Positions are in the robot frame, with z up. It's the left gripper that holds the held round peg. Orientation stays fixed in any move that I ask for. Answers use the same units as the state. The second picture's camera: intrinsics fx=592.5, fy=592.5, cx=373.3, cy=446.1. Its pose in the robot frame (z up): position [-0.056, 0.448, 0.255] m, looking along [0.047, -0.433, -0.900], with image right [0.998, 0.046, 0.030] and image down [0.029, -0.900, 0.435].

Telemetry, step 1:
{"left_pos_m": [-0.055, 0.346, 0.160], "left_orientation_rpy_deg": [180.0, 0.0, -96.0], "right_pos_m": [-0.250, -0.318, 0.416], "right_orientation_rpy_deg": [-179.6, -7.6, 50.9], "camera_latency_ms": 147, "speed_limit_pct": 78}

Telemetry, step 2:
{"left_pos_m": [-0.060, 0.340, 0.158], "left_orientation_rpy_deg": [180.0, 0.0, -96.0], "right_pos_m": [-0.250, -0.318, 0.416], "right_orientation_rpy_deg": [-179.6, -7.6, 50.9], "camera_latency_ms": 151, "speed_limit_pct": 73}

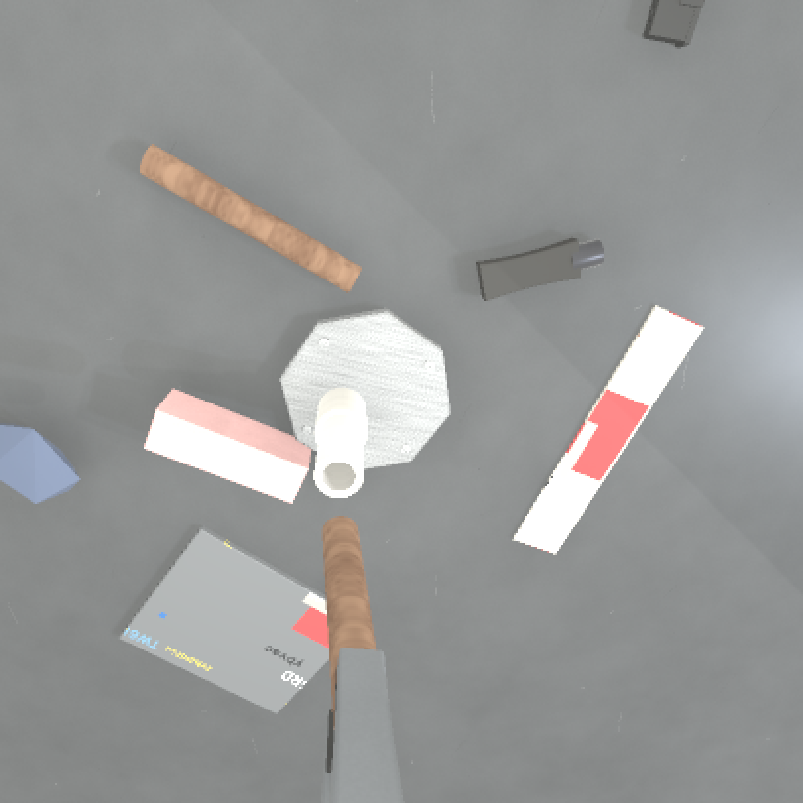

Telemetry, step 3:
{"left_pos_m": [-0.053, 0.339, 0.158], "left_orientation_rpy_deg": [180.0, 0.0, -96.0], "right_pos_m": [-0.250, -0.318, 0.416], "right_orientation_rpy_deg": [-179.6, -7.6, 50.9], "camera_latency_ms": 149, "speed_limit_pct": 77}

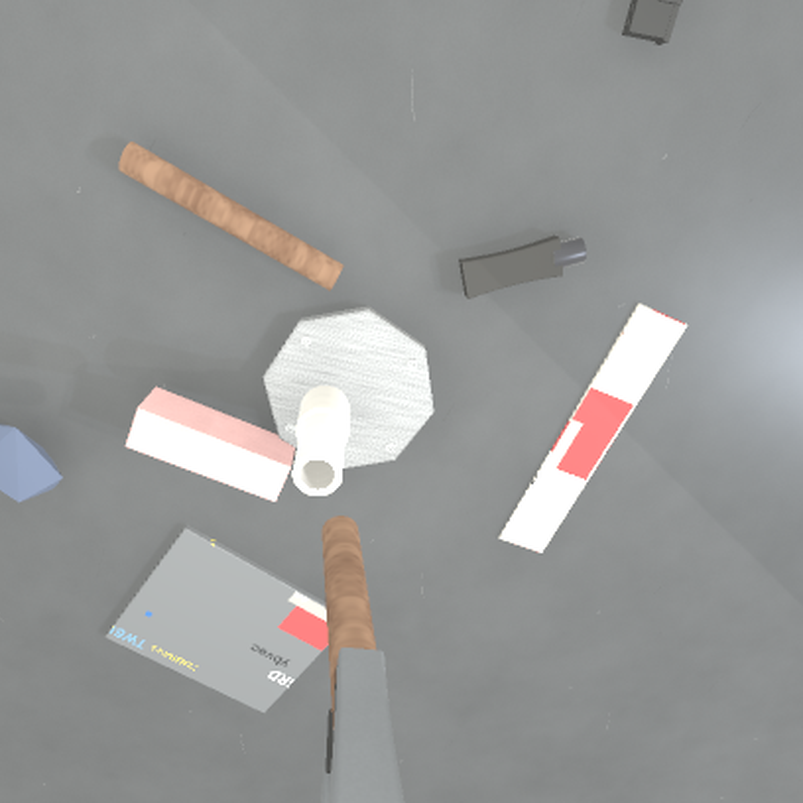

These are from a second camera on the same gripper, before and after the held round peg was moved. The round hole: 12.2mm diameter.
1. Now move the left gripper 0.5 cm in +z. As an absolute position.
[-0.053, 0.339, 0.163]
